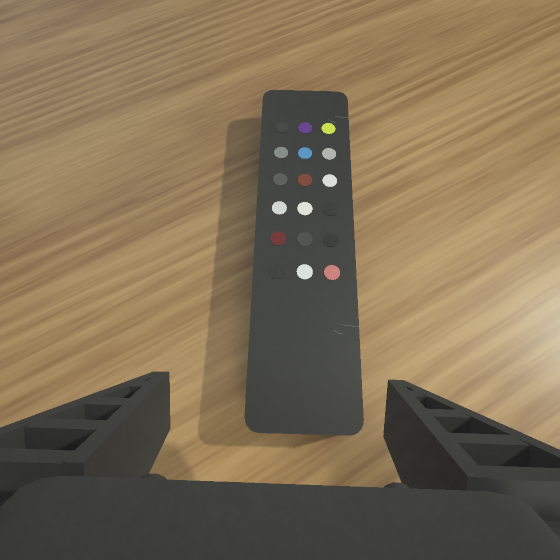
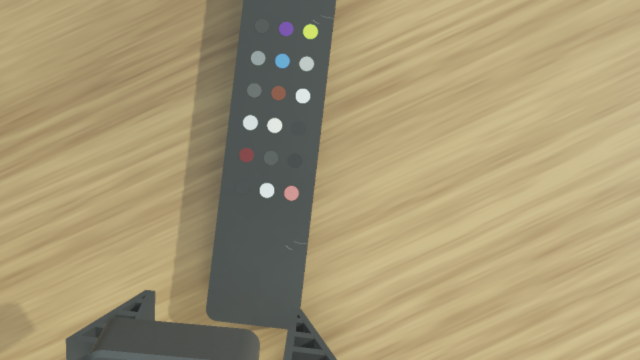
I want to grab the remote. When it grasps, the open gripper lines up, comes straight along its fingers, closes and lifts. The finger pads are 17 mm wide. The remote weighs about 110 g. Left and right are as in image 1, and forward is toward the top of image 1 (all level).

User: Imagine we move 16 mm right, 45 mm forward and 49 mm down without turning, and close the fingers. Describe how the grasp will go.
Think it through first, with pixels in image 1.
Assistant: Open fingertips: (246, 298) and (380, 303)
Their height above the table: 13 mm
Way in: clear.
The fingers overlap it by 11 mm from their tips.
Width at the pads: 45 mm
Once gripped, the pads press on it head-on.
Weight: about 110 g
Center of mass: (303, 240)
The pads can hold that.
Answer: It's held firmly, and lifts cleanly.
